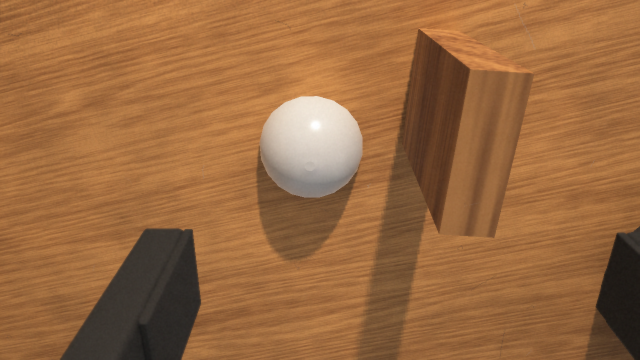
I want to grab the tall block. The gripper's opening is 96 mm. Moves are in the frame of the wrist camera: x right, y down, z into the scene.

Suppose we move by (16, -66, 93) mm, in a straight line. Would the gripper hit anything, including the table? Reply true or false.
false

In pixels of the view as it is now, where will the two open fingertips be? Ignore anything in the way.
(289, 73) and (516, 75)

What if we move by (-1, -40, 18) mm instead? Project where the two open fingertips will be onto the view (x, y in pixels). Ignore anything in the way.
(210, 108) and (564, 111)
